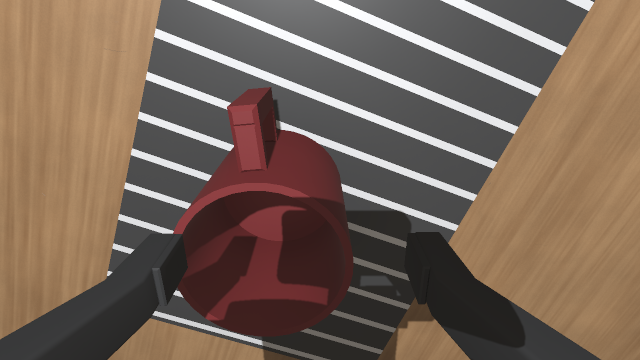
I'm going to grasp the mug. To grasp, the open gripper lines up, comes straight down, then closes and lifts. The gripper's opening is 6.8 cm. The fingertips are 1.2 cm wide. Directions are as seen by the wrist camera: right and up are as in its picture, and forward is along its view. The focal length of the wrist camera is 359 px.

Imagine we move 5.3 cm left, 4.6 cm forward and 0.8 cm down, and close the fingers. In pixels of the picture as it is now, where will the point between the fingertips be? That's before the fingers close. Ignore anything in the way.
(182, 247)

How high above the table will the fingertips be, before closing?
7.6 cm

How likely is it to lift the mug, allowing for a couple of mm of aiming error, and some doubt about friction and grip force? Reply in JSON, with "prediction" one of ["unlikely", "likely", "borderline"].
{"prediction": "likely"}

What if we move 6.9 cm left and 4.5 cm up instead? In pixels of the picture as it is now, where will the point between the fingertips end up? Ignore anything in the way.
(74, 103)

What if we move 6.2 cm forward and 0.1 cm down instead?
(304, 226)
